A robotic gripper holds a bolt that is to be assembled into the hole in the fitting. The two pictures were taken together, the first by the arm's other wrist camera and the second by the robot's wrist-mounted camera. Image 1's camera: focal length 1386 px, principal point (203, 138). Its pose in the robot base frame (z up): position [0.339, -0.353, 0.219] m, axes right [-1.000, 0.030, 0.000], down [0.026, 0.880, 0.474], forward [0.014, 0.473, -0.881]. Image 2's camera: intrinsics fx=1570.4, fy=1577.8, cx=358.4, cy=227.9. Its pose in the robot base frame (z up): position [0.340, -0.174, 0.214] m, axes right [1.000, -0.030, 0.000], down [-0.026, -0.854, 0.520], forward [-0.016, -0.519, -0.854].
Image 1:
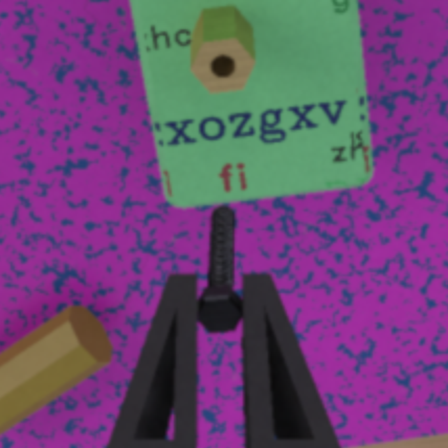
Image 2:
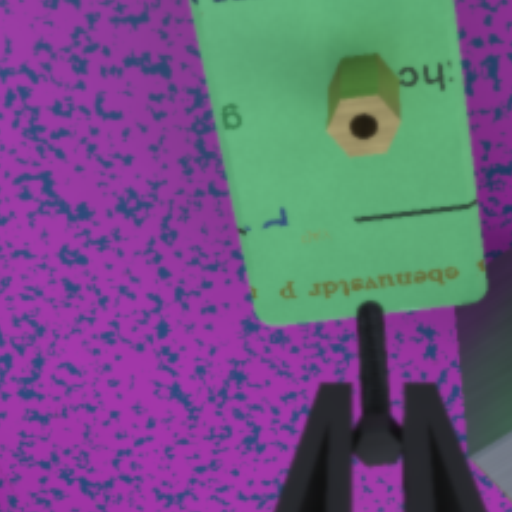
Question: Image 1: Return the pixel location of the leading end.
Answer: (223, 215)
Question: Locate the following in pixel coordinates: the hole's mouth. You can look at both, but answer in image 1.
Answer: (223, 66)
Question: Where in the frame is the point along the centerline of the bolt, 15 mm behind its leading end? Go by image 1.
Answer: (220, 282)
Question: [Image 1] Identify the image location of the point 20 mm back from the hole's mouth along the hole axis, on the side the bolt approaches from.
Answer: (224, 130)
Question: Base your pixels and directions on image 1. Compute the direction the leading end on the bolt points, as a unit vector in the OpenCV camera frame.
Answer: [0.03, -0.44, 0.90]
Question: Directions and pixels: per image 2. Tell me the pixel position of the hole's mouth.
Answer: (363, 126)
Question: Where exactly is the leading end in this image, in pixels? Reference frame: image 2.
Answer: (369, 310)
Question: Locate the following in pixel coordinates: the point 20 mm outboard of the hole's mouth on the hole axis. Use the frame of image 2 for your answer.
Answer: (364, 206)
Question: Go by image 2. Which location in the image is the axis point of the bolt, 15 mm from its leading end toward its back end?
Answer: (375, 403)
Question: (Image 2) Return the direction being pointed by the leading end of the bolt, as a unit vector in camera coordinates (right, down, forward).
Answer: [-0.03, -0.55, 0.83]
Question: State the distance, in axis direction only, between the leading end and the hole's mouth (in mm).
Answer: 41.5
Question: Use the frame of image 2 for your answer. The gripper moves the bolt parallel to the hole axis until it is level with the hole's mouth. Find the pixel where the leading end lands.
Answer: (367, 126)
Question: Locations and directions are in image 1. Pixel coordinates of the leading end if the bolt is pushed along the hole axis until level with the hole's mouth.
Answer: (219, 66)
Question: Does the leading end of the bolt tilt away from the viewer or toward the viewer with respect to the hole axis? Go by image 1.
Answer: away
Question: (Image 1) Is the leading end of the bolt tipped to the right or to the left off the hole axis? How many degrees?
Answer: 2° right
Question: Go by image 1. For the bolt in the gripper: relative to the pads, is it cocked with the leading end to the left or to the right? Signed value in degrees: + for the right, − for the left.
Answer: 2
